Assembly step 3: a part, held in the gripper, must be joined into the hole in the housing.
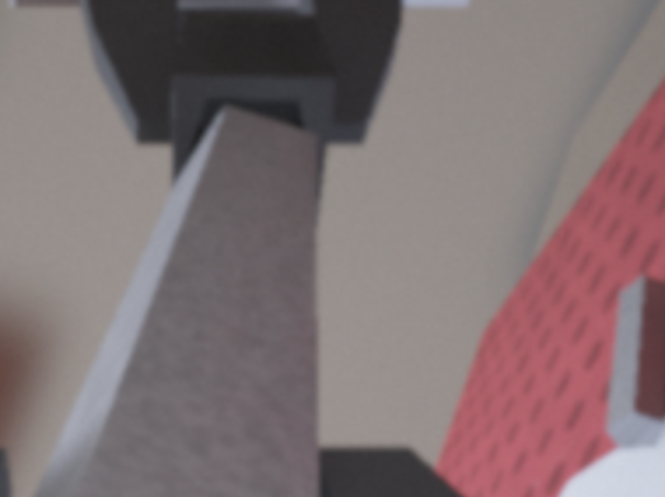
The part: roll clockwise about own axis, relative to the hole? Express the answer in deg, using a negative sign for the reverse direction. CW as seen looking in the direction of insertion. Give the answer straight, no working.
14
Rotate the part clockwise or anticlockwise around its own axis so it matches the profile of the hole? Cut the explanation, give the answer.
anticlockwise
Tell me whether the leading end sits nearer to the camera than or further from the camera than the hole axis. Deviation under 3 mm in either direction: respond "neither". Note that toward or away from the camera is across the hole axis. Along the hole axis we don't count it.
neither
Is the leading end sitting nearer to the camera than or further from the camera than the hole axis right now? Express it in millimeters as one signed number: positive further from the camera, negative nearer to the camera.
-2.2
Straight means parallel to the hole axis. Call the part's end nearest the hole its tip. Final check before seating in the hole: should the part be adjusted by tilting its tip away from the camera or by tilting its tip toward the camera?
It should be adjusted by tilting its tip 4° toward the camera.
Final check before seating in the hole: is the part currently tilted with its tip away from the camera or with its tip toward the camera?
It is tilted with its tip 4° away from the camera.
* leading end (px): x=250, y=184
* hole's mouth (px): x=248, y=164
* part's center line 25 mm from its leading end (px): x=240, y=232
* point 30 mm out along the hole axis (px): x=250, y=223
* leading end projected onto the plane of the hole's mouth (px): x=248, y=152
